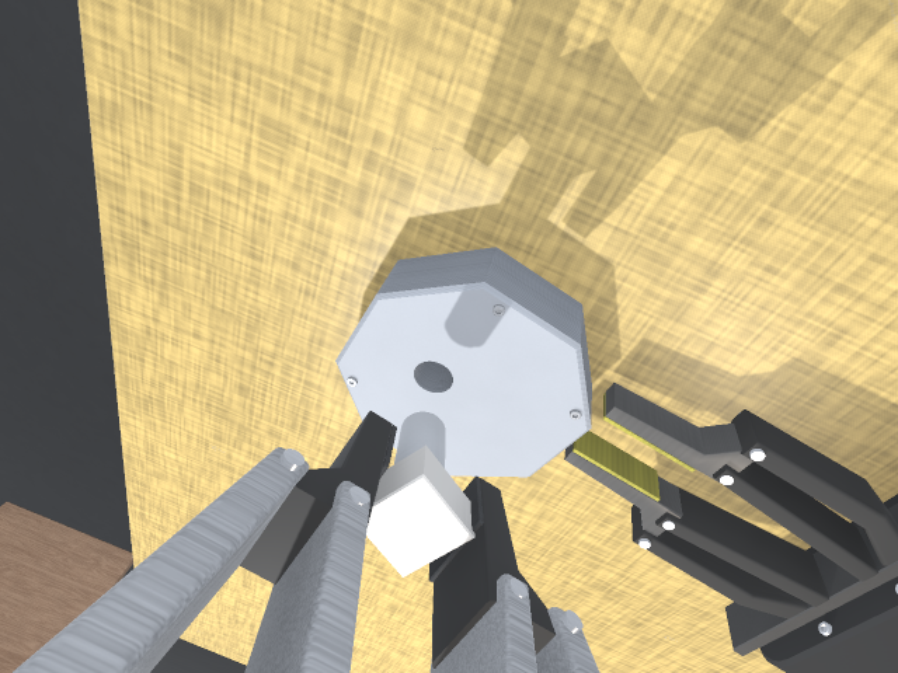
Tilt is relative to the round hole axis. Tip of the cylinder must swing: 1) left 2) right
2

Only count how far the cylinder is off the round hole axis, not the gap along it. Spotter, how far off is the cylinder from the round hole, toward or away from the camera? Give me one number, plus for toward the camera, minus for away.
+2.7 mm

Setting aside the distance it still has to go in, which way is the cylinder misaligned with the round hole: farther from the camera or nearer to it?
Nearer

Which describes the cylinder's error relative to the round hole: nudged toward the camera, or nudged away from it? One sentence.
It's nudged toward the camera.

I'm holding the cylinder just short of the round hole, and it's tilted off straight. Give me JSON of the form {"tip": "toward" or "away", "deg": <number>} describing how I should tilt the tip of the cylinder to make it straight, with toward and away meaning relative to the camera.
{"tip": "toward", "deg": 21}

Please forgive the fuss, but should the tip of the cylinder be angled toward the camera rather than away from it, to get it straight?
Yes

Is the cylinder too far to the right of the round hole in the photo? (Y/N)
Y

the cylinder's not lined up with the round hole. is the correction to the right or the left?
to the left
